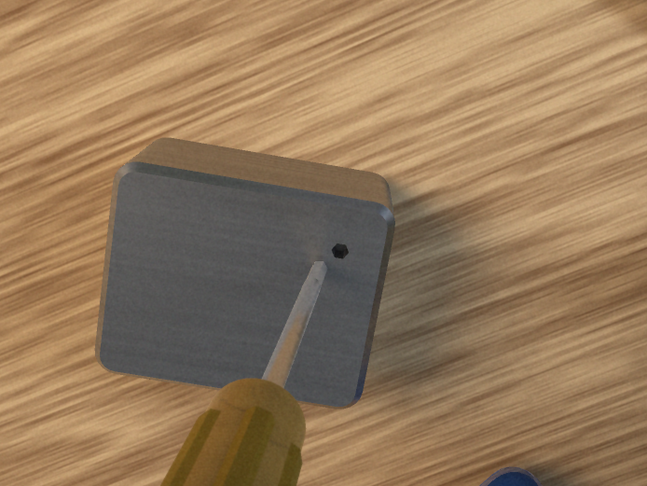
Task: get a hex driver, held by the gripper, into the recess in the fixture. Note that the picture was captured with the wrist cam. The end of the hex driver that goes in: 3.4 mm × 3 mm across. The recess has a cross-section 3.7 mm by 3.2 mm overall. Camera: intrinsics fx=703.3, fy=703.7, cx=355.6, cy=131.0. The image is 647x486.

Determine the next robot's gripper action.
Swing the hex driver's tail end 6° right, pivoting on its tip. Turn it 10° clockwise, as seen from its tail end. Shift the hex driver 4 mm right and 4 mm toward the camera. Then guide it straight in.
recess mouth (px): [340, 251]
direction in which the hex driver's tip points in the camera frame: [0.09, -0.17, 0.98]
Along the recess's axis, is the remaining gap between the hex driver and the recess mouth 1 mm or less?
yes
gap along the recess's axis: 0 mm
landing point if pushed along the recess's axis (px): [319, 267]
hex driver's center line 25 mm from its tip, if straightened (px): [312, 324]
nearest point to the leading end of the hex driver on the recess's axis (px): [340, 251]
